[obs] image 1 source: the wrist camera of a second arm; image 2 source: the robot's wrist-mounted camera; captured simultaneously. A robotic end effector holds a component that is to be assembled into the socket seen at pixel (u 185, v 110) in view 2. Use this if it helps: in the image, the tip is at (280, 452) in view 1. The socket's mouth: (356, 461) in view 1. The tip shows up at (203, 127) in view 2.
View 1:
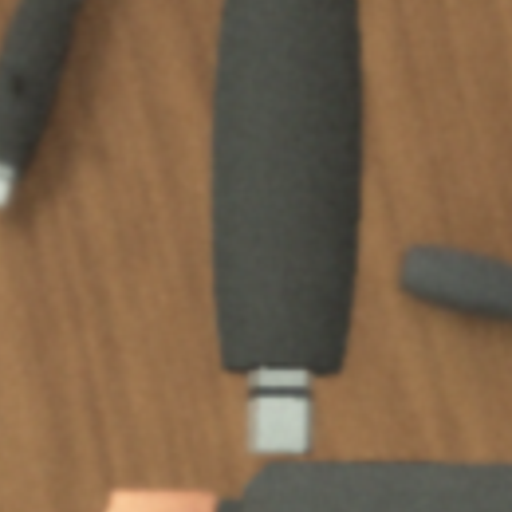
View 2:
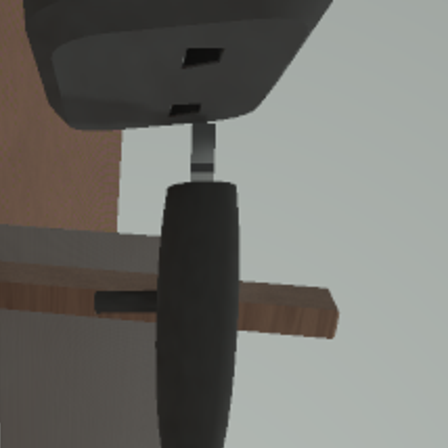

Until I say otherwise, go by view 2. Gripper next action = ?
Tilt the component's tail end 3° to the right, pivoting on its tip. Twist it 5° clockwise, as seen from its tail end. Move the component 0.2 cm to the left and 0.5 cm nearer to the camera. Then guide it straight in.
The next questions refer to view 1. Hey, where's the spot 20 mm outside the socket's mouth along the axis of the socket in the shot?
(360, 146)
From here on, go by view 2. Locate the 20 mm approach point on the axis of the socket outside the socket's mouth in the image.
(190, 344)
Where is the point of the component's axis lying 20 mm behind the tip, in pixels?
(195, 347)
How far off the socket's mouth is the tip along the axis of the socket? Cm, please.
0.1 cm
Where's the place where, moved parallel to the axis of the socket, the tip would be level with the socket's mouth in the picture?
(203, 120)
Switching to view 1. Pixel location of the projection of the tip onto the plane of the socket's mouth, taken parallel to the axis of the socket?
(280, 461)
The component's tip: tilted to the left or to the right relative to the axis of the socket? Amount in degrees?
Left, 1°
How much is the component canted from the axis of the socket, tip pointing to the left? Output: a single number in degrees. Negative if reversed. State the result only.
1
